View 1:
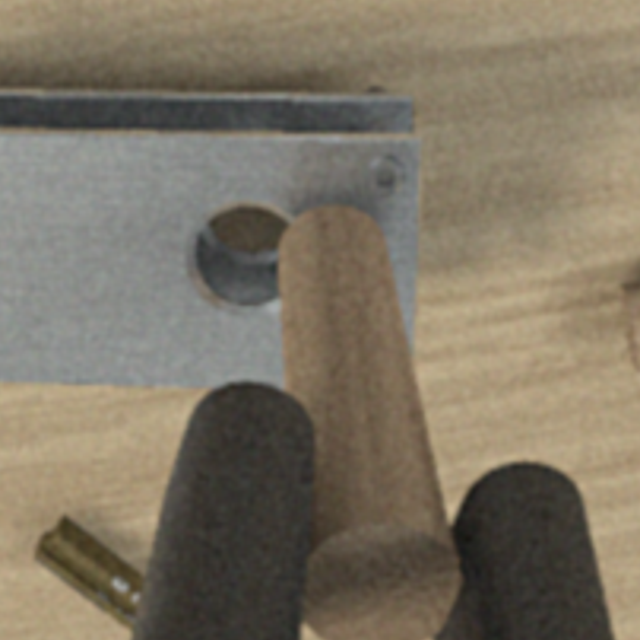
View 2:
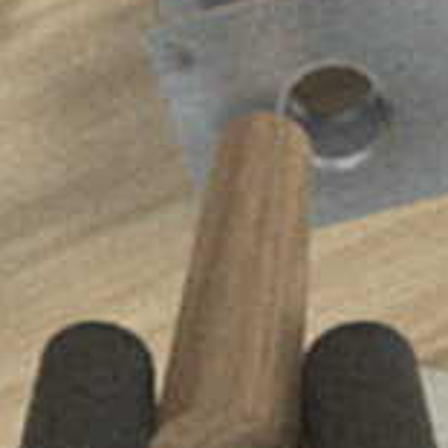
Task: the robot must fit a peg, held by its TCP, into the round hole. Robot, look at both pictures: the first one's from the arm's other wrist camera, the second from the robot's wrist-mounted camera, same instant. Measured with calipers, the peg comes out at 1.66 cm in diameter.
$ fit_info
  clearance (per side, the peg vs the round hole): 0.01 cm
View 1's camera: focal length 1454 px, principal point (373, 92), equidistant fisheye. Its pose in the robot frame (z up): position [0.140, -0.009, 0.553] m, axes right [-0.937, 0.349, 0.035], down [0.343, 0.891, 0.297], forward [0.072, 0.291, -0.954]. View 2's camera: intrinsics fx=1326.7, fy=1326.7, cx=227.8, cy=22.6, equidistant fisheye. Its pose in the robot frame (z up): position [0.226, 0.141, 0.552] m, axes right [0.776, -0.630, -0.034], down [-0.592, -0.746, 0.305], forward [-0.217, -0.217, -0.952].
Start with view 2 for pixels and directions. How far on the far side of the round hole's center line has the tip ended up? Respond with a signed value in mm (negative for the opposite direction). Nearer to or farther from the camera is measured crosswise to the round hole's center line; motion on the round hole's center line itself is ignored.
5.5

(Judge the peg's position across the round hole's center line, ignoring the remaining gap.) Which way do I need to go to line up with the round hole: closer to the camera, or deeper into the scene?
Closer to the camera.

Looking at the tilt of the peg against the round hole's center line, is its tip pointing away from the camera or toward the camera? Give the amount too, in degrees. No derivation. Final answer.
Toward, 1°
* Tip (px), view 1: (333, 256)
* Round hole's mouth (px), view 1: (248, 259)
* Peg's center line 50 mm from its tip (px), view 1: (355, 424)
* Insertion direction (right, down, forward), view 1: [-0.04, -0.30, 0.95]
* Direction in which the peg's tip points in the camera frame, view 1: [-0.08, -0.30, 0.95]
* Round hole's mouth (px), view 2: (334, 115)
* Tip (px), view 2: (263, 157)
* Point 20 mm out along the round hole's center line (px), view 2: (339, 164)
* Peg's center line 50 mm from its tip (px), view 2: (242, 314)
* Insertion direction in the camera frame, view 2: [0.03, -0.31, 0.95]
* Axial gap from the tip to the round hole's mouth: 3.8 mm
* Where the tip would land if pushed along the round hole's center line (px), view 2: (263, 148)
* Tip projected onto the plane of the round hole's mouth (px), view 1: (332, 246)
